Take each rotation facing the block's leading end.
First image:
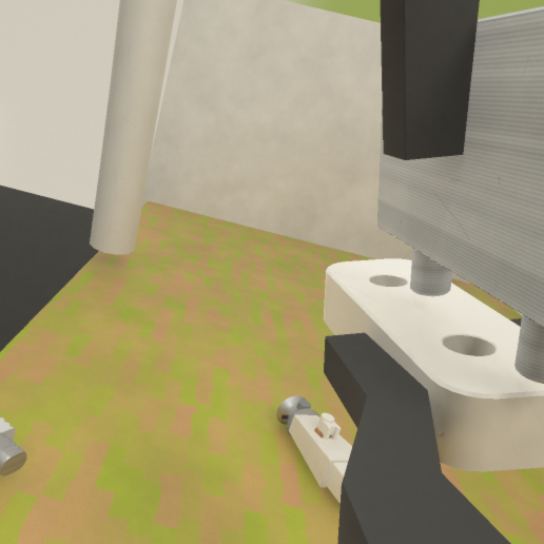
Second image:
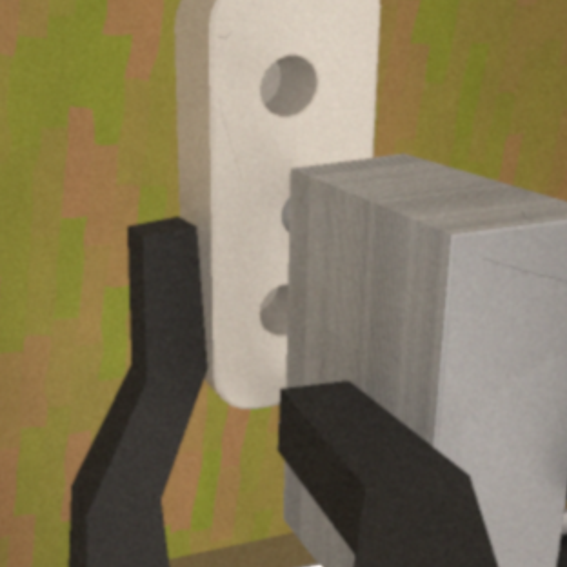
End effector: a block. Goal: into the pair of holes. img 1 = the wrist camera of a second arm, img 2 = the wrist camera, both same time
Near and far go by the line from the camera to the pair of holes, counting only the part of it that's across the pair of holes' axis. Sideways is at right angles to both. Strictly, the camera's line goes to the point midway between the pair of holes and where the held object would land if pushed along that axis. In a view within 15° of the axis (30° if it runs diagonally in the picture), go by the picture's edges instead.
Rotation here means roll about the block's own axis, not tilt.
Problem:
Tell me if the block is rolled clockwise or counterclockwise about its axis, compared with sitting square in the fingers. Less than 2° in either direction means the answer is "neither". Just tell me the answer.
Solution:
neither

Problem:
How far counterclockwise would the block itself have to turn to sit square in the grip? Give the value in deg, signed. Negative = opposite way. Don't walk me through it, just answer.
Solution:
1.4
